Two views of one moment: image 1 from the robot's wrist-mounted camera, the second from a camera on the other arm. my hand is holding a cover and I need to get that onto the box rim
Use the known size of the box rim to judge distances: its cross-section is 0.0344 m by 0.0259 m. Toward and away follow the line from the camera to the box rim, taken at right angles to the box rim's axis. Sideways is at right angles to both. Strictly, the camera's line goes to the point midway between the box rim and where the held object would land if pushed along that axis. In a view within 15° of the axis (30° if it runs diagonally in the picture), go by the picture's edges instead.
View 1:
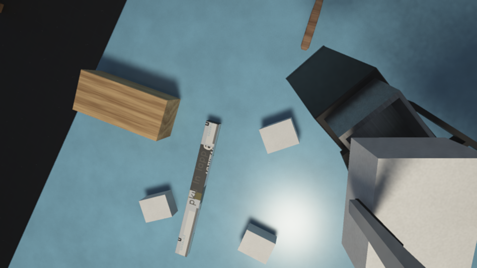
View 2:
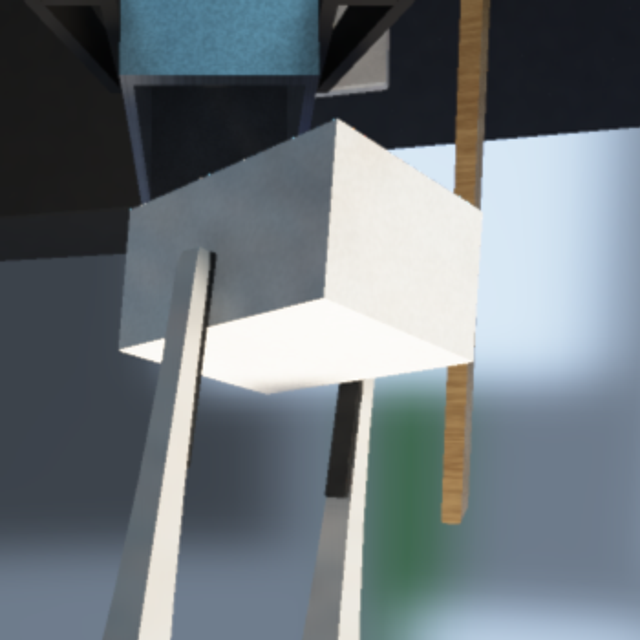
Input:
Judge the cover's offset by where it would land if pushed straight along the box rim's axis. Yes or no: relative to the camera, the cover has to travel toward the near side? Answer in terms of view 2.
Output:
No
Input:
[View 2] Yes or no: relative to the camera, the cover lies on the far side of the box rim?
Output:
No
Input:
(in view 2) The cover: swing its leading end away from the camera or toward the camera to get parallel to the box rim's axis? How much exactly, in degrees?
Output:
Away, 4 degrees
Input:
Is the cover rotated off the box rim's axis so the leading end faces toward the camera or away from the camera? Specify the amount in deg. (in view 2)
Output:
Toward, 4 degrees
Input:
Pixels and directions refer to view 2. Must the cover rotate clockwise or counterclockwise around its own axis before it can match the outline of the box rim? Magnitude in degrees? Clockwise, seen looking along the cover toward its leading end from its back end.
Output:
Counterclockwise, 43 degrees
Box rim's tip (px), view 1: (395, 147)
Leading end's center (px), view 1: (390, 192)
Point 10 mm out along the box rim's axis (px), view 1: (408, 159)
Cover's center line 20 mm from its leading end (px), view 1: (423, 222)
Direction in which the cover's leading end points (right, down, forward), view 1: [-0.01, -0.25, 0.97]
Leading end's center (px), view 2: (300, 209)
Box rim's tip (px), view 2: (219, 150)
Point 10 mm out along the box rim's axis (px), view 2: (219, 213)
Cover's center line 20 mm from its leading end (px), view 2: (290, 348)
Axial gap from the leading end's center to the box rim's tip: 12 mm
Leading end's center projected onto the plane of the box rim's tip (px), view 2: (299, 129)
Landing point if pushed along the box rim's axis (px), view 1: (376, 175)
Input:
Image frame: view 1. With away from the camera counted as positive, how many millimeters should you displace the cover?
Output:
-4 mm
